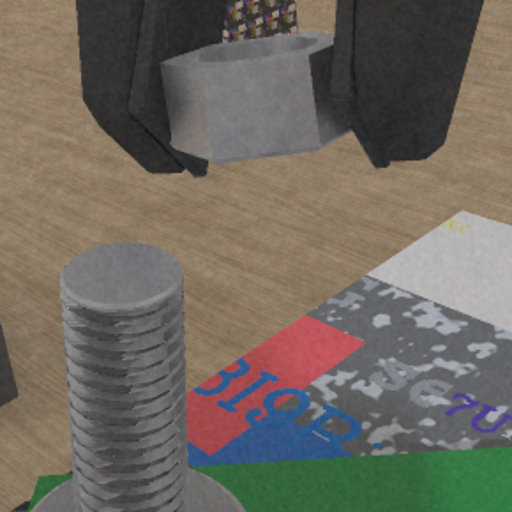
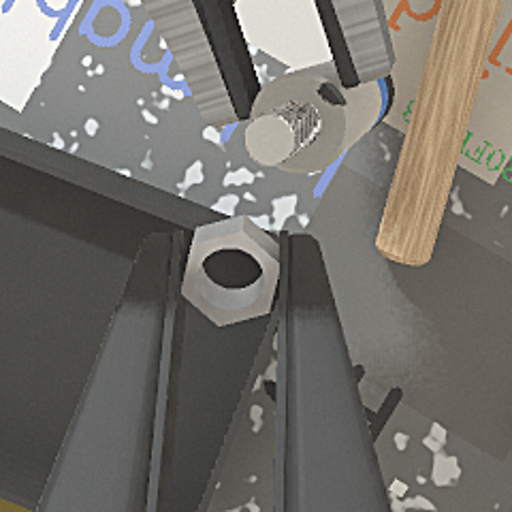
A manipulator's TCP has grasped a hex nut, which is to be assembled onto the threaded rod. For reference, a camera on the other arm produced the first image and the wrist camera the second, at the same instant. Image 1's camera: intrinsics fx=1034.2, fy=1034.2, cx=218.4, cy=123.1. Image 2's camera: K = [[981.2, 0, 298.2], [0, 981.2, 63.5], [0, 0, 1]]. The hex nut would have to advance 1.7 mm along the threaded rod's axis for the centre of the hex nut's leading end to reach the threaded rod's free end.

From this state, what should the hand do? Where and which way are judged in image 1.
Swing the hex nut's rear end 8.0 deg right and 12.3 deg towards the camera, pivoting on its leading end. Move the hex nut 7.6 mm left and 11.3 mm towards the camera. Then push it straight on.
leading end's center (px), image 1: [268, 138]
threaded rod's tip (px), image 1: [121, 271]
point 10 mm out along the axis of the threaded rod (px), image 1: [111, 72]
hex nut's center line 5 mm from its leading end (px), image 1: [256, 51]
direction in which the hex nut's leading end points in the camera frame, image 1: [0.15, 0.97, 0.20]
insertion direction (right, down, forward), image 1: [0.00, 0.92, 0.40]
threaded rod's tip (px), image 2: [269, 140]
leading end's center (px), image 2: [233, 259]
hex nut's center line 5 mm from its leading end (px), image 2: [230, 278]
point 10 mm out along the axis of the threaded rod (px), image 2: [246, 152]
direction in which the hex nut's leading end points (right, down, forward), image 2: [0.00, -0.21, 0.98]
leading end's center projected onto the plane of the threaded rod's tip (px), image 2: [237, 256]
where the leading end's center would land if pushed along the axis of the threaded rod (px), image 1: [268, 164]
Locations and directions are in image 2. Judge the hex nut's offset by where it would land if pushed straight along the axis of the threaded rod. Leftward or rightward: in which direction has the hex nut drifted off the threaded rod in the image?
Leftward
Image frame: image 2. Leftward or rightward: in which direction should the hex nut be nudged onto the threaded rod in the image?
Rightward
